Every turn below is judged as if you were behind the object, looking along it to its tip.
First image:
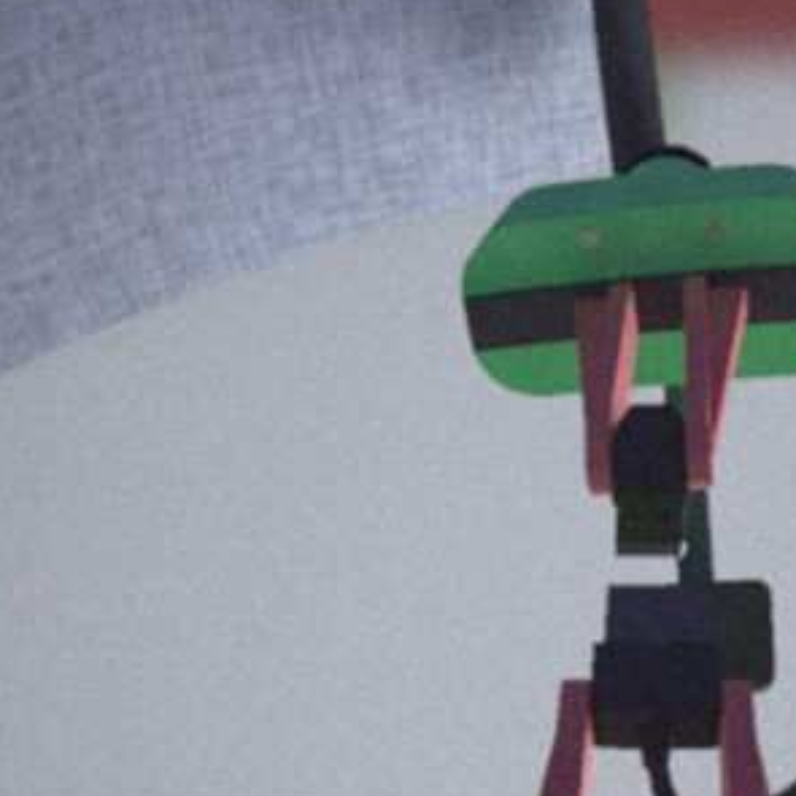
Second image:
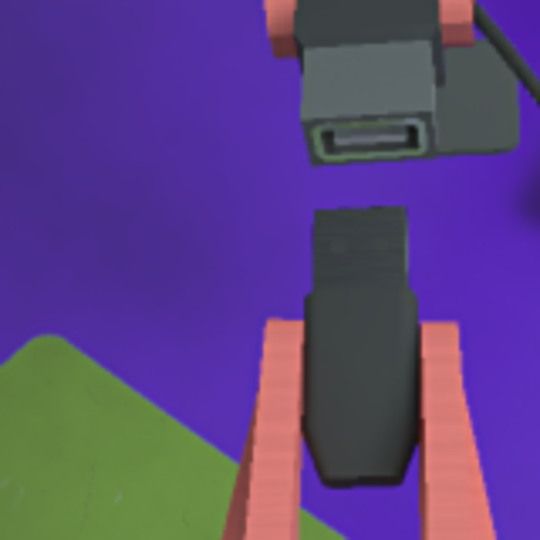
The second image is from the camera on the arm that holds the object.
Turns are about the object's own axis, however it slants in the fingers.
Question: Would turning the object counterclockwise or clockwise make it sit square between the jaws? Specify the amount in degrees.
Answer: 6° clockwise
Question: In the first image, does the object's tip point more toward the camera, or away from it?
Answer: Toward
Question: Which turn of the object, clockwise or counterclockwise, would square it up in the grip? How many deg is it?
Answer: 6° clockwise
